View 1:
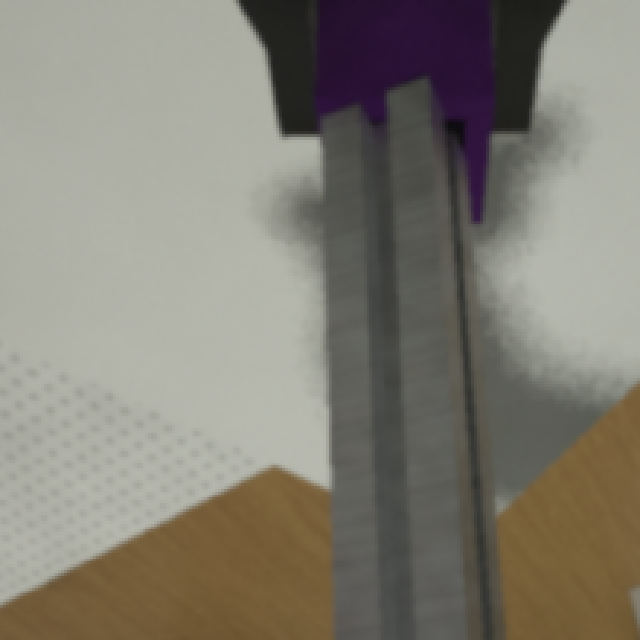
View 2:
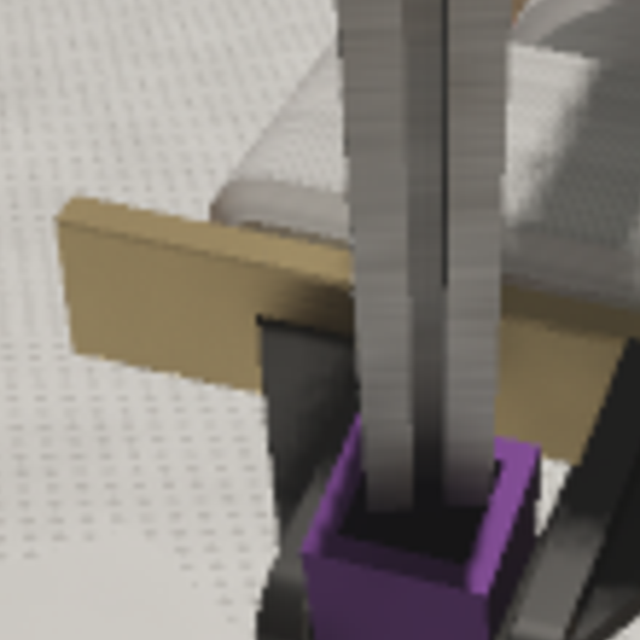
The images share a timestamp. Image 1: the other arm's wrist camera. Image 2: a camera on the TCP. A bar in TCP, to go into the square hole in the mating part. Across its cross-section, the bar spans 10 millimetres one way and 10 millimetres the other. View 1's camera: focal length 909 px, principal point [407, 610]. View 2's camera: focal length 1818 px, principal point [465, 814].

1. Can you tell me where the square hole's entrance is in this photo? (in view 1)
[405, 166]

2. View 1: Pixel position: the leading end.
[395, 140]

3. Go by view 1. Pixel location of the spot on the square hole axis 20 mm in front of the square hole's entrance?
[408, 351]

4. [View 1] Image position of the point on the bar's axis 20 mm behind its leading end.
[406, 331]

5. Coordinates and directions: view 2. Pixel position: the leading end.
[425, 459]

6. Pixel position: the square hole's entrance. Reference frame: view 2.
[422, 497]

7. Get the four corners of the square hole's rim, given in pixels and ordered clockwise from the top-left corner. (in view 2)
[379, 432], [505, 461], [466, 565], [336, 535]

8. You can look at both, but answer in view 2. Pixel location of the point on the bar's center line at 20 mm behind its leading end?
[422, 281]

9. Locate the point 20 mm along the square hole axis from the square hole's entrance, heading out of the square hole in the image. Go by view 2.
[409, 321]

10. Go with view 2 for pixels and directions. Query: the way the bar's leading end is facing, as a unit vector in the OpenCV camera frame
[-0.01, 0.46, 0.89]

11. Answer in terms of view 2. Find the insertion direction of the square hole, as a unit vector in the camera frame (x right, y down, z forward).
[0.02, 0.47, 0.88]

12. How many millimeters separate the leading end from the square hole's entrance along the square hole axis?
0.4 mm

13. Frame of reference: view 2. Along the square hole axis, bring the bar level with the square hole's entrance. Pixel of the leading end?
[425, 462]

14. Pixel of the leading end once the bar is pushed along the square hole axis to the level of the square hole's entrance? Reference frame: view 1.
[395, 136]

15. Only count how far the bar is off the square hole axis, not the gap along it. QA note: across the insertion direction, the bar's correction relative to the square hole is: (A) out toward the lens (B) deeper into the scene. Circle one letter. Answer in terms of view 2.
A

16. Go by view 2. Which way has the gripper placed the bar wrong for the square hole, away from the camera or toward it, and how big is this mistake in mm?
Away from the camera, 3.6 mm.

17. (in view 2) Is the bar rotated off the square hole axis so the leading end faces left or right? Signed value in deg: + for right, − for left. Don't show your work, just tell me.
-2

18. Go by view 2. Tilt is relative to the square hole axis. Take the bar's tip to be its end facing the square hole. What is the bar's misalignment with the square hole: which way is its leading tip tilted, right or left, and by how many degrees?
Left, 2 degrees

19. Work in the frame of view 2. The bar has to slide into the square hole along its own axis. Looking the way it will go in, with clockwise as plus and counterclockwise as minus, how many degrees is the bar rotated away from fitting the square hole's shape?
-22°

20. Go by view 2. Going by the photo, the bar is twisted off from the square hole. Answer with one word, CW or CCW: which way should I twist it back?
CW

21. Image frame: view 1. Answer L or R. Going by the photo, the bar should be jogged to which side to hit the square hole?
R
